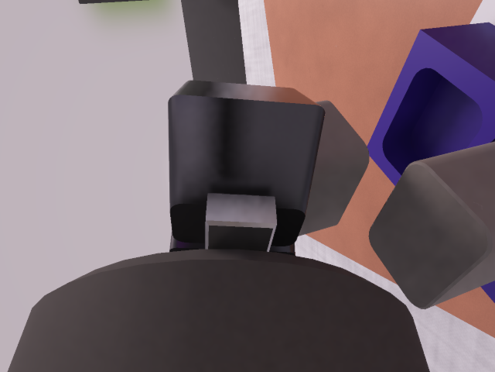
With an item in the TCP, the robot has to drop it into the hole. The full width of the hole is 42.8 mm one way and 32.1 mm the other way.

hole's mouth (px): [424, 135]
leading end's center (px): [330, 165]
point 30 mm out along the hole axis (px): [356, 150]
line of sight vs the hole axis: 45 degrees
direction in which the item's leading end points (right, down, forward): [0.93, -0.22, 0.30]
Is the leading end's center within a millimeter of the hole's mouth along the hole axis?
no
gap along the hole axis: 39.3 mm
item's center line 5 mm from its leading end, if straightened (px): [318, 168]
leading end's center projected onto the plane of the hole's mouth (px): [419, 145]
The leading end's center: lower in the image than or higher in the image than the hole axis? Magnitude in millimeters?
3.3 mm lower
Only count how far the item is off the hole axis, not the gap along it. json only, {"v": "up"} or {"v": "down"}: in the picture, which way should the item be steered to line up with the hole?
{"v": "up"}
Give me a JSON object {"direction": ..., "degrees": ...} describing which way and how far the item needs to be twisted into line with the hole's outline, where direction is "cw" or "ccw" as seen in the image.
{"direction": "ccw", "degrees": 2}
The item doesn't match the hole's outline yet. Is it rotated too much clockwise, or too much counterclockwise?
It's rotated too much clockwise.
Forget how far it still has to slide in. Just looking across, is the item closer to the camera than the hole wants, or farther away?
farther away
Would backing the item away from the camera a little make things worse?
Yes
